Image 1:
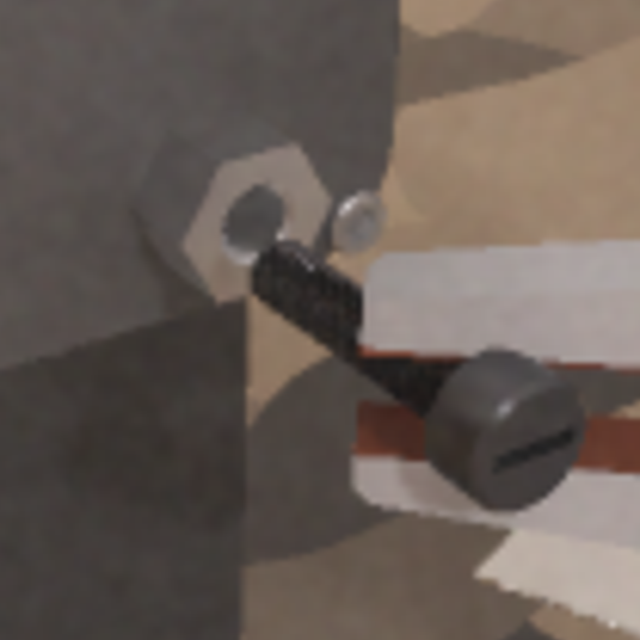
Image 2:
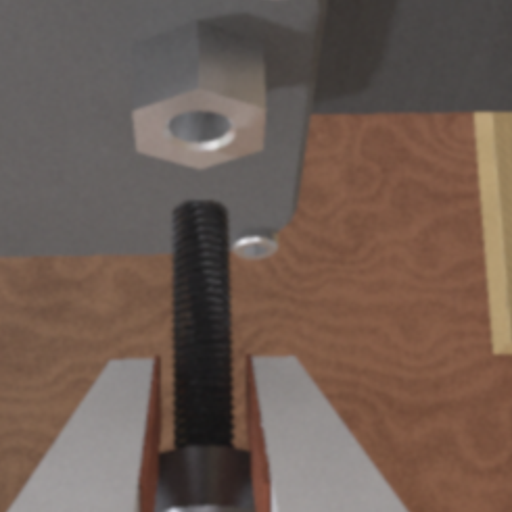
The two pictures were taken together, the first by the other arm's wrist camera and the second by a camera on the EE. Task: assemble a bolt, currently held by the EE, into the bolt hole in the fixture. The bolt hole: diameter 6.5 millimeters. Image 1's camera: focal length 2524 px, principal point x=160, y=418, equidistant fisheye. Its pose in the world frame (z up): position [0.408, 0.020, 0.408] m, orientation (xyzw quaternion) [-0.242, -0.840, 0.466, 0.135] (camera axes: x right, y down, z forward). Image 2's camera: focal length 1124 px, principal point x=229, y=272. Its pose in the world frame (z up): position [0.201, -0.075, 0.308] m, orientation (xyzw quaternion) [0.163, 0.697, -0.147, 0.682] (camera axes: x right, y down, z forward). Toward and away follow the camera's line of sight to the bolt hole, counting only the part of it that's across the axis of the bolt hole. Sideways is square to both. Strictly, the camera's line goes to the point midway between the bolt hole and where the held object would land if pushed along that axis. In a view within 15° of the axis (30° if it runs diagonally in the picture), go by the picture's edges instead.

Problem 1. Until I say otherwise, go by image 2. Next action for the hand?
Shift the bolt 3 mm toward the camera. Then guide it straight in.
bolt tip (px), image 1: x=276, y=269
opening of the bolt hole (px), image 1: x=258, y=223
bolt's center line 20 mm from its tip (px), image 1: x=426, y=374
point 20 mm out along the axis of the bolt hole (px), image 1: x=398, y=323
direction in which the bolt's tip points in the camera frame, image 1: [-0.55, -0.44, 0.71]
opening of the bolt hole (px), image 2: x=199, y=131
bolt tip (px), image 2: x=200, y=212
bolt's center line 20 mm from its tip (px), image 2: x=203, y=394
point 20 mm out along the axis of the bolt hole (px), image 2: x=202, y=308
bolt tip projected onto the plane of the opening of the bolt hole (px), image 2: x=199, y=148
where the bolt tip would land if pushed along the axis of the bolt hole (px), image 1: x=224, y=232
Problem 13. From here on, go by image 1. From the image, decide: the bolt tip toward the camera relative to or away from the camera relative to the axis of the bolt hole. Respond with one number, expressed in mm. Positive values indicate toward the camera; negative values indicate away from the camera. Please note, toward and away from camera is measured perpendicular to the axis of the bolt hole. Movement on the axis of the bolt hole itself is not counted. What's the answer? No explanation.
+3
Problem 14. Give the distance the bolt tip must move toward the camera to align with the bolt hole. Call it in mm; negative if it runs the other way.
-3
